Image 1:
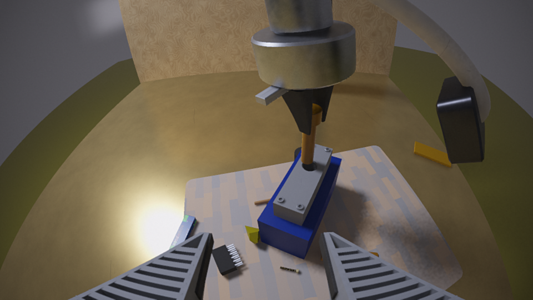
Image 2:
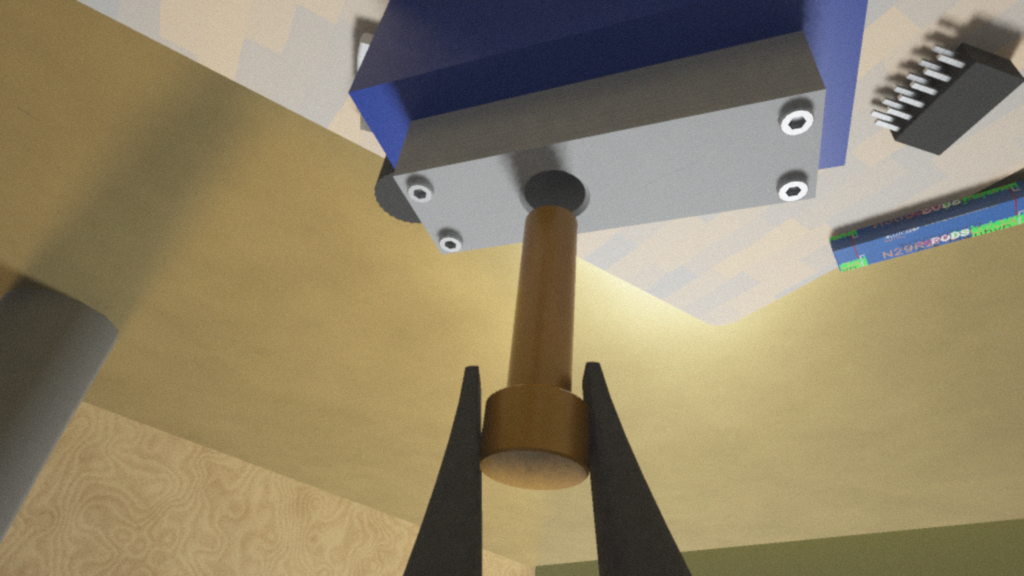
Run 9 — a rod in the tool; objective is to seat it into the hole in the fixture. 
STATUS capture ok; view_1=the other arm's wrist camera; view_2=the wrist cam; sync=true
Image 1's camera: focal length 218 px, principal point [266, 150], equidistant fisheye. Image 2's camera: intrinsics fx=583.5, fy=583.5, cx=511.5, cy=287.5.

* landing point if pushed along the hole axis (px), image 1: [306, 163]
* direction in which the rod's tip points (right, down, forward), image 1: [0.06, 0.76, 0.65]
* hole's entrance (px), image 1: [309, 165]
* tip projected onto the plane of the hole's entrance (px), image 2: [552, 210]
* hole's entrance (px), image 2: [554, 196]
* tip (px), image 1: [306, 161]
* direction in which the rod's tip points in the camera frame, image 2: [0.09, -0.79, 0.60]
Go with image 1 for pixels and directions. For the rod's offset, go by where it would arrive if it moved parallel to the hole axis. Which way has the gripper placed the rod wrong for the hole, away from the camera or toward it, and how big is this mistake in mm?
Away from the camera, 2.9 mm.
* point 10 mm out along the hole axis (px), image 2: [552, 225]
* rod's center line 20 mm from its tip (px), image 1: [308, 147]
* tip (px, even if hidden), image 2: [551, 218]
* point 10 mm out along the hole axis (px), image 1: [310, 158]
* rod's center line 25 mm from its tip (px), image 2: [545, 296]
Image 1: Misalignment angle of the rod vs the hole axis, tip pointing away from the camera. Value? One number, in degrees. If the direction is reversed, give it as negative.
0
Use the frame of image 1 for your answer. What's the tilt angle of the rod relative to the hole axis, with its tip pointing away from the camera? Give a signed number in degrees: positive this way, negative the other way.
0
